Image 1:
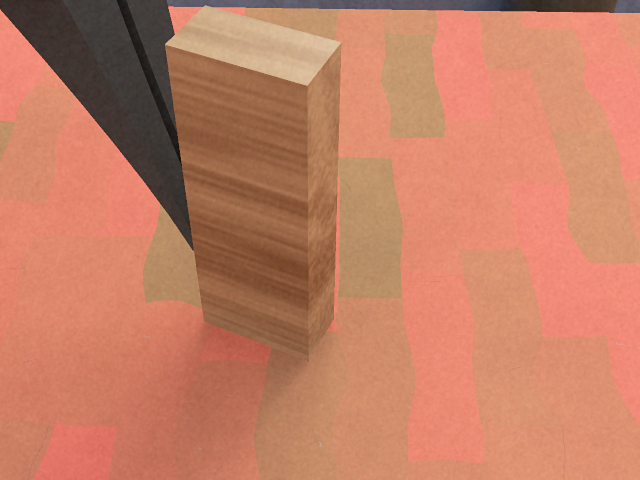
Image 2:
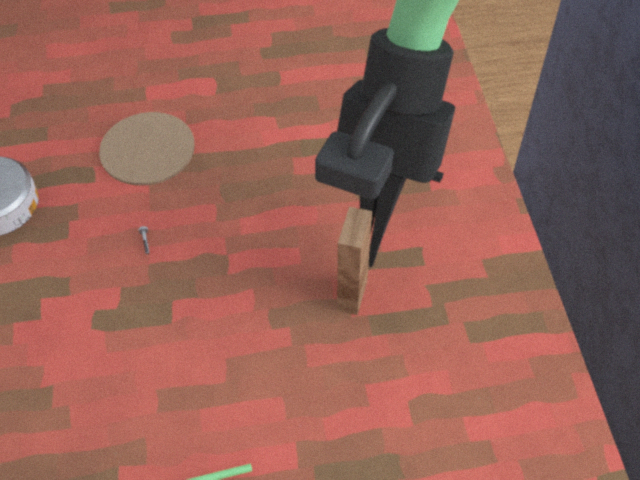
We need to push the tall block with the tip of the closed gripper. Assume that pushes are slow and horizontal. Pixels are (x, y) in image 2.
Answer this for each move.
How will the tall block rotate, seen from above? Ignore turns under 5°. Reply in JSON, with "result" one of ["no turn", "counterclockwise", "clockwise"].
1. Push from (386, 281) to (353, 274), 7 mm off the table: {"result": "counterclockwise"}
